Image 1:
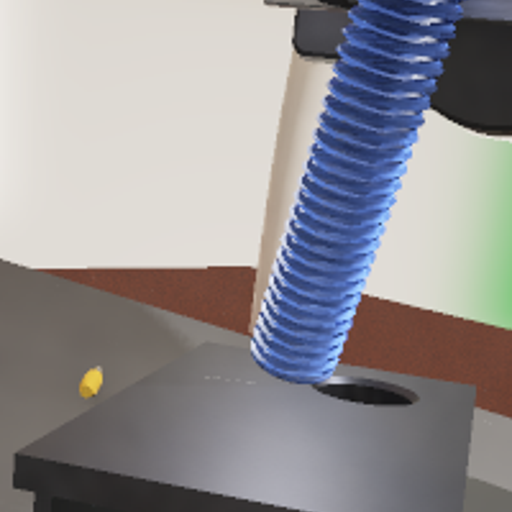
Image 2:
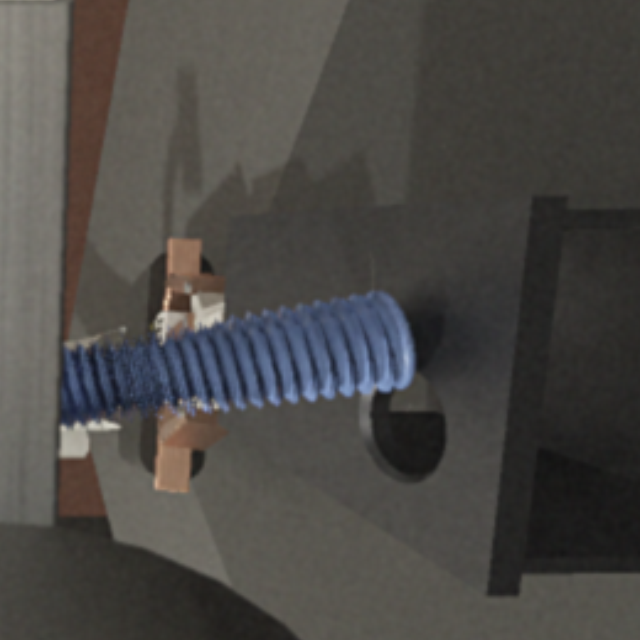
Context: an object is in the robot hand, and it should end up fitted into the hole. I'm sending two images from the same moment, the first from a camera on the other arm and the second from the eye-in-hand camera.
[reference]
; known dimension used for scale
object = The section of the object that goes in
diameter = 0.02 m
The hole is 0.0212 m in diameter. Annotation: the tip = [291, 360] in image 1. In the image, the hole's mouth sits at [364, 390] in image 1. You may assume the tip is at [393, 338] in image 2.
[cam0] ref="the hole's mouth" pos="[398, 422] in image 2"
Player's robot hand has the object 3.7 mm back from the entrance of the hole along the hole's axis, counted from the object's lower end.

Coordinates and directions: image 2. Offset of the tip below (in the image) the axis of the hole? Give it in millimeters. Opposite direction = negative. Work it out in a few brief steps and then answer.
Tip at [393, 338], hole at [398, 422]
Gap along the axis ≈ 3.7 mm
Pushed straight in, it lands at [412, 338]
Its miss has a component of 83.9 px up in the image
Scale that way ≈ 5.08 px/mm
Offset = 83.9 / 5.08 = 16.5 mm
=> -16.5
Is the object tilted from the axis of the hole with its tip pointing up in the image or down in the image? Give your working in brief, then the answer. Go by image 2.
Tip at [393, 338]
50 mm back along its center line: [129, 377]
If it were straight, that would be at [137, 340]
The difference has a component of 34.7 px down in the image
At about 4.84 px/mm, that's 34.7 / 4.84 = 7.2 mm
Its tail end leans asin(7.2 / 50) = 8° that way, so its tip points up in the image
=> Up
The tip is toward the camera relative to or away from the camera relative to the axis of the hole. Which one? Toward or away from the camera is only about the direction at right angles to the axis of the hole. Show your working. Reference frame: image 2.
Image 2: tip at [393, 338], hole at [398, 422]
Image 1: tip at [291, 360], hole at [364, 390]
Let g be the gap along the axis, d the offset away from image 2's camera, and s the offset downward in image 2
s ≈ -16.5 mm
In image 2 it looks -0.8 mm out along the axis: 0.81 g + 0.59 d + 0.04 s = -0.8
In image 1 it looks 4.3 mm out along the axis: 0.97 g - 0.23 d + 0.03 s = 4.3
Solving: g = 3.7 mm, d = -5.3 mm
=> Toward
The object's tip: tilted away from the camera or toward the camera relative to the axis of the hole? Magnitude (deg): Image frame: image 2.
Toward, 19°
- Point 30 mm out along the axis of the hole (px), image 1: [386, 252]
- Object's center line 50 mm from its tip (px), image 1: [361, 146]
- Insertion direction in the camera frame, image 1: [-0.11, 0.95, 0.30]
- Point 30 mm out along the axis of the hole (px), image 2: [250, 423]
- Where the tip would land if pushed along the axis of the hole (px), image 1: [289, 376]
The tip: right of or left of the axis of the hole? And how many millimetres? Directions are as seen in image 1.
Left, 16.9 mm
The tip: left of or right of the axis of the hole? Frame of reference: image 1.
Left
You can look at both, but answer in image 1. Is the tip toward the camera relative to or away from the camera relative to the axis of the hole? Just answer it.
Away
